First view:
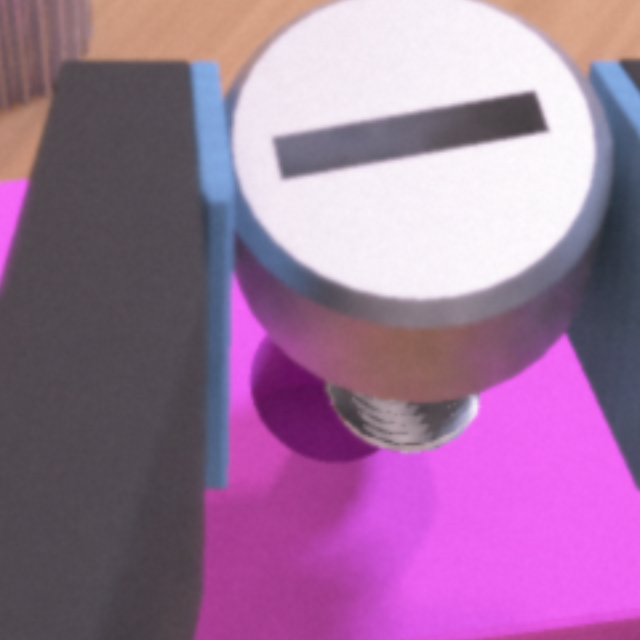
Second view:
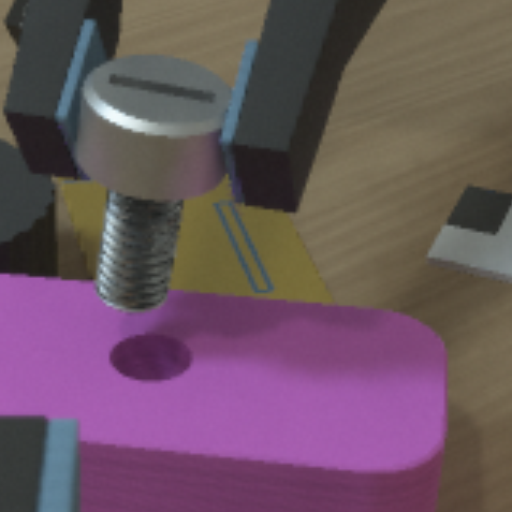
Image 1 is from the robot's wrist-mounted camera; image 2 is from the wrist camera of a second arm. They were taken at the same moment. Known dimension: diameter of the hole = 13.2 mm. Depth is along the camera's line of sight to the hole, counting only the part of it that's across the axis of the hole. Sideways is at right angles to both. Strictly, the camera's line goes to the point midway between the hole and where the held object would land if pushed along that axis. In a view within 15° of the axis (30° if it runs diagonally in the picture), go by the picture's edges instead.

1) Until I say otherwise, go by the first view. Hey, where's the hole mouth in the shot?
(329, 383)
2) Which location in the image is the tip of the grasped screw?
(402, 380)
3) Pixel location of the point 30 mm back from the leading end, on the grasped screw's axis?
(407, 192)
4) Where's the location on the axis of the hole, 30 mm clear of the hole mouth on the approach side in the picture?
(374, 218)
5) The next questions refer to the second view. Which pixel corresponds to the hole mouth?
(150, 357)
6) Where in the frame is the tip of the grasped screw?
(131, 293)
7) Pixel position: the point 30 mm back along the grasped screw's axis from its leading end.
(155, 129)
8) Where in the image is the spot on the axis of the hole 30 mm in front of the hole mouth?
(153, 193)
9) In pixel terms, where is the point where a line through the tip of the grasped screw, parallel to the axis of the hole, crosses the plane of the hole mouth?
(130, 341)
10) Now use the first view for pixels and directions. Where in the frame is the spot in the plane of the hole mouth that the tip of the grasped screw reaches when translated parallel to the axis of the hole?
(386, 422)
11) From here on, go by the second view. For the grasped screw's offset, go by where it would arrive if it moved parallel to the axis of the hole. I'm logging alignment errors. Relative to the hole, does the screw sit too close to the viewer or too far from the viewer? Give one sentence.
It sits too far from the viewer.
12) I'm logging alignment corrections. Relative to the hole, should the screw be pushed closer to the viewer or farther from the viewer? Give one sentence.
It should be pushed closer to the viewer.
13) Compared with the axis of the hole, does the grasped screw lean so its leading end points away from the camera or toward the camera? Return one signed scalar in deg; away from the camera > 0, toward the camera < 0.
3
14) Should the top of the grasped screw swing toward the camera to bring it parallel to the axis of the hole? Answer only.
No
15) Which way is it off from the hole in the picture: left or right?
Left
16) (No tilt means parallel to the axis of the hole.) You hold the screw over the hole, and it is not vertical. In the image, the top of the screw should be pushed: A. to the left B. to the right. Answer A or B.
A
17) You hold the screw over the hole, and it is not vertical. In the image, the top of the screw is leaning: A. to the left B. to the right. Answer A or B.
B
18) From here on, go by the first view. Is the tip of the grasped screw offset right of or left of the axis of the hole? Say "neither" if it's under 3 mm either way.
Right
